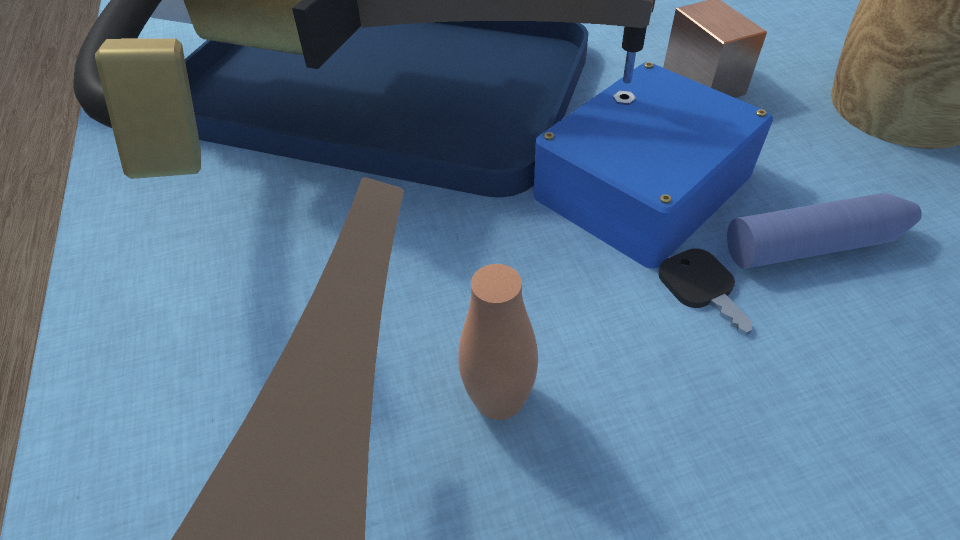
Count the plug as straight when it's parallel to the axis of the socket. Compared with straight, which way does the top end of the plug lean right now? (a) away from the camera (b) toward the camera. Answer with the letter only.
b
